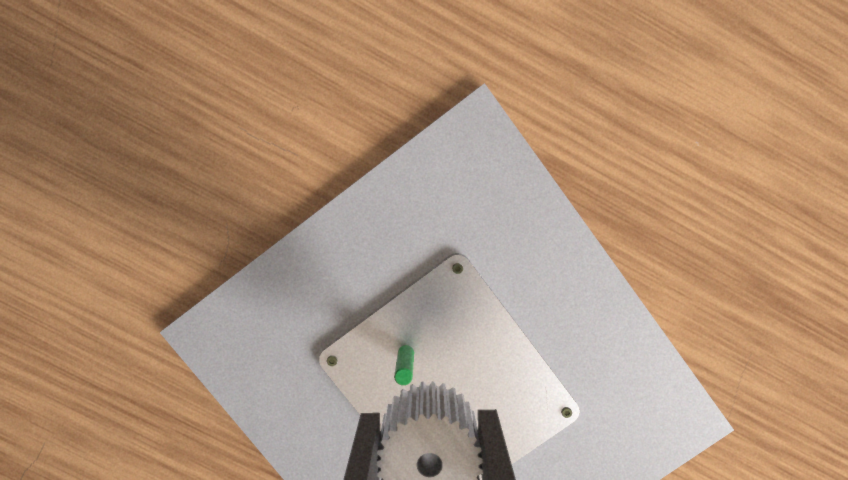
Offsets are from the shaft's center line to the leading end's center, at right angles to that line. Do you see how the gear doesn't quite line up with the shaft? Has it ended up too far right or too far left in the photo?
It's ended up too far right.
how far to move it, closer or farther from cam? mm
closer, 2.1 mm
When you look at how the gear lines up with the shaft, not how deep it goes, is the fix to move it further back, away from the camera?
No
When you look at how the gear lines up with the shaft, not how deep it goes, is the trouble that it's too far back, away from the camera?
Yes
